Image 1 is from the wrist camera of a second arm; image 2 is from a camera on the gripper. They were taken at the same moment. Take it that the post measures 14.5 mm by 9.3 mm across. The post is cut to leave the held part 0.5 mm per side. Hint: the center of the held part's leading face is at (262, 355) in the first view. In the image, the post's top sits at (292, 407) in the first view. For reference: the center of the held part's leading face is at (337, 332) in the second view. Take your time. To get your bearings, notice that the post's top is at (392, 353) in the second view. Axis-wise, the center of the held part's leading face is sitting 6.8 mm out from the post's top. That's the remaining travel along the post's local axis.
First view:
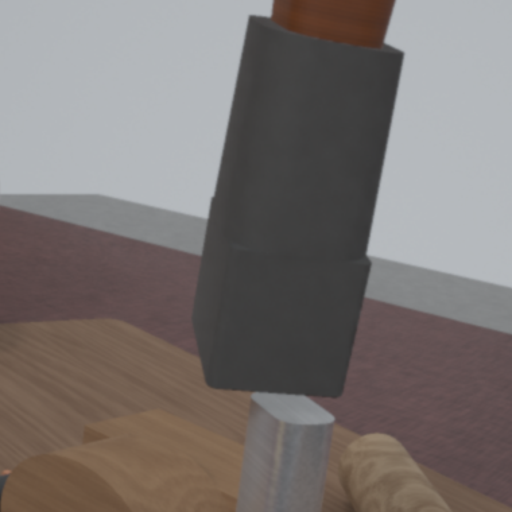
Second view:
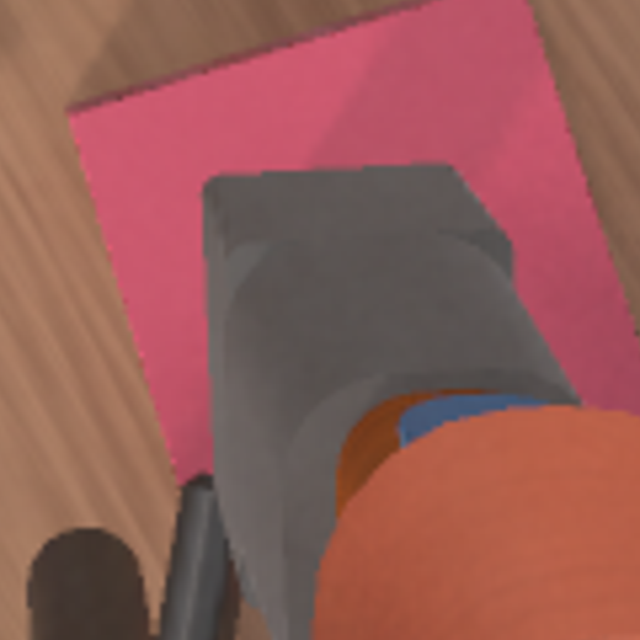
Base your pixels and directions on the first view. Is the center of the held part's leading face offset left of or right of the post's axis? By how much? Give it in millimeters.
5.3 mm left
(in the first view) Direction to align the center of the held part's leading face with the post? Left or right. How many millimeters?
5.3 mm right
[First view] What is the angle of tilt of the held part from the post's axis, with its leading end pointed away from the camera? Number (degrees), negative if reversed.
8.8
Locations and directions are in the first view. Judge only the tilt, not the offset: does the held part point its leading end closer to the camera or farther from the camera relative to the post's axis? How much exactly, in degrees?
8.8° farther
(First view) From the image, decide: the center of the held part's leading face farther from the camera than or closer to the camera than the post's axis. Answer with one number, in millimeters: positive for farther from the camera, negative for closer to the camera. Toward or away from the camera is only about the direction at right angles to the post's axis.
1.4
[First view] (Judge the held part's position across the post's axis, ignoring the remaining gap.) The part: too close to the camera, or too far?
Too far
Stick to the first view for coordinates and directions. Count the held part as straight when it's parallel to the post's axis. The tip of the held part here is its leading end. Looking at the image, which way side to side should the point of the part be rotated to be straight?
Right
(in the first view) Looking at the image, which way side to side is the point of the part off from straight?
Left
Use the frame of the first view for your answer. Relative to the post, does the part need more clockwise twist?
No.
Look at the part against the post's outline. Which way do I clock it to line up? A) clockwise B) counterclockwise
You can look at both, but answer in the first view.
B
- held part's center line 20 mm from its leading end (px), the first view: (287, 227)
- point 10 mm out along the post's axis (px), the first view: (301, 341)
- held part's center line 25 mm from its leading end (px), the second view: (389, 445)
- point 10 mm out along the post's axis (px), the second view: (410, 371)
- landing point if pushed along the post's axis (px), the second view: (327, 321)
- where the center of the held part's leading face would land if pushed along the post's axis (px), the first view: (256, 399)
